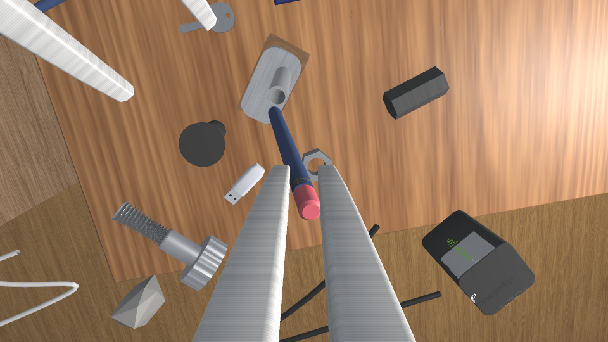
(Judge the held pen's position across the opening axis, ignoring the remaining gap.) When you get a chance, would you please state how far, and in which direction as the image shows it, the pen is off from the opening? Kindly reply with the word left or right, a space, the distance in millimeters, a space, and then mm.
left 1.6 mm
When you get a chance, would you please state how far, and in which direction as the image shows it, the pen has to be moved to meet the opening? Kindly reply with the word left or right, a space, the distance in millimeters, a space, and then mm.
right 1.6 mm
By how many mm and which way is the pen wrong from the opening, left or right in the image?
1.6 mm left
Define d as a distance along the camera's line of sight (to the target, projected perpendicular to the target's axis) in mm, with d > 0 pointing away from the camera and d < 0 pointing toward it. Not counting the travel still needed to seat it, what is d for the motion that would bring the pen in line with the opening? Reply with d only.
-3.7
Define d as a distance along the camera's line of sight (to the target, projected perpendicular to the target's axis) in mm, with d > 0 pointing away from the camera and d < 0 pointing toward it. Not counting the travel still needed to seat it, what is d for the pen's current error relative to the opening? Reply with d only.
3.7
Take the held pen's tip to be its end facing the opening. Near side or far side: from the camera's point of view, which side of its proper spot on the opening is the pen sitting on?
Far side
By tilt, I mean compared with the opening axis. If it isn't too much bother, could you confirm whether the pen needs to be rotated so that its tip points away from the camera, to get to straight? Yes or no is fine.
No
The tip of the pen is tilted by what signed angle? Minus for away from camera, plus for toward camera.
-4°
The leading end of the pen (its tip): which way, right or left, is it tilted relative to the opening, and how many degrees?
Left, 10°
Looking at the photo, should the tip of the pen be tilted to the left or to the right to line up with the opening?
To the right.
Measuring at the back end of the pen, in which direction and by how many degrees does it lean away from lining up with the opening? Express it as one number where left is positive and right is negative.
-10°
